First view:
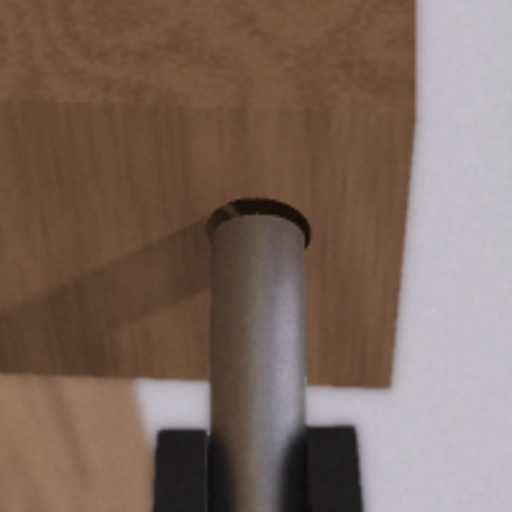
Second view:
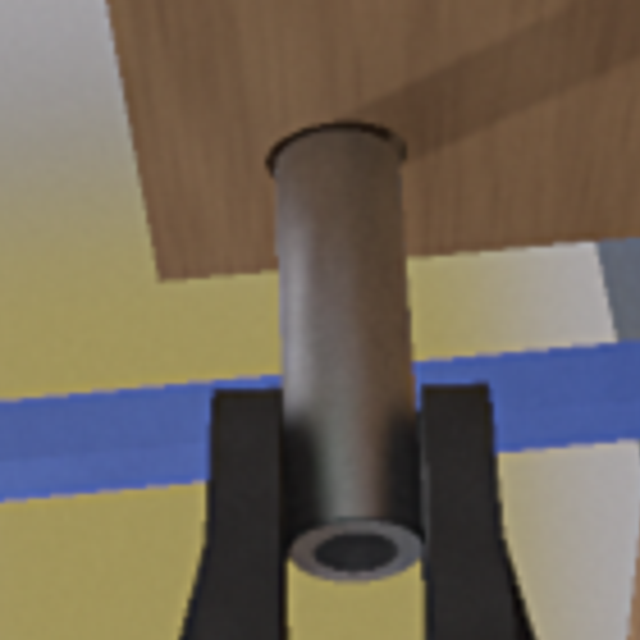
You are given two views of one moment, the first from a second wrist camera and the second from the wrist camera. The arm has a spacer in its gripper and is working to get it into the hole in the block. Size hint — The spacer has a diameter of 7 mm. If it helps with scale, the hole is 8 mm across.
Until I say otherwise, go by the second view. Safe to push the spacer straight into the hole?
No. Tilt the spacer's rear end 3° right and 8° away from the camera, pivoting on its tip. Then guide it straight in.

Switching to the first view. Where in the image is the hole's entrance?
(258, 232)

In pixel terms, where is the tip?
(258, 239)

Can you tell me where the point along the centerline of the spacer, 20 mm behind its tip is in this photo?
(257, 485)

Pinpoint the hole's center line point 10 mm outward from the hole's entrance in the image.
(250, 339)

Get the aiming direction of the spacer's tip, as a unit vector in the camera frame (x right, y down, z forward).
[0.00, -0.86, 0.50]

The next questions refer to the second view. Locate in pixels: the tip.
(337, 167)

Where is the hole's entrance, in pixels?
(336, 157)

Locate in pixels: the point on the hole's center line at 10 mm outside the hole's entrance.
(354, 318)

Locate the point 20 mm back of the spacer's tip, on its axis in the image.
(353, 483)

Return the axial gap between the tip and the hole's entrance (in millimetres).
0.7 mm

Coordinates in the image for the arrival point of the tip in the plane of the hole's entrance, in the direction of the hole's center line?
(336, 157)

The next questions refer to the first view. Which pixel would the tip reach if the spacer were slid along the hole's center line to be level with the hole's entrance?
(258, 232)
